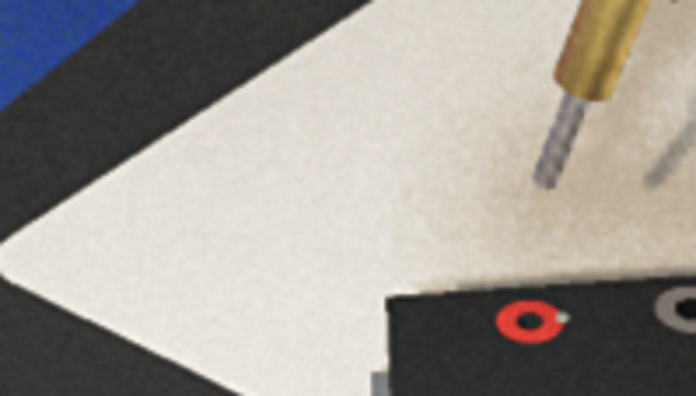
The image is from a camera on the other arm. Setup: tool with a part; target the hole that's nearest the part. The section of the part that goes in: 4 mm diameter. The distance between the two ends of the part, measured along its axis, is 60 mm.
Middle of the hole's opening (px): (529, 321)
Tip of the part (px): (542, 184)
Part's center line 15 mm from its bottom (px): (575, 101)
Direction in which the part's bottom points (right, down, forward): [-0.29, 0.80, 0.53]
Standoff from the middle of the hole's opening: 27.9 mm
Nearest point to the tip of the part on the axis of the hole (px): (533, 177)
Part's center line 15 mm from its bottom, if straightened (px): (545, 98)
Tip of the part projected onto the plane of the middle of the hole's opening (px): (538, 329)

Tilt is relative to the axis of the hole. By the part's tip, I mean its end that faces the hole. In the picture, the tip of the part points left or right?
left

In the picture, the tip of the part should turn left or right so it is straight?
right

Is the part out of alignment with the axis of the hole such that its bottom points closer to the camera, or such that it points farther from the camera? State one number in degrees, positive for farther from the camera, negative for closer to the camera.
-2.2

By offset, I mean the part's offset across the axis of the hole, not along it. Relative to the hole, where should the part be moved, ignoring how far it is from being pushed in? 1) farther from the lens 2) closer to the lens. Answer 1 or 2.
1
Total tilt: 17.4°
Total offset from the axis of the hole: 2.4 mm
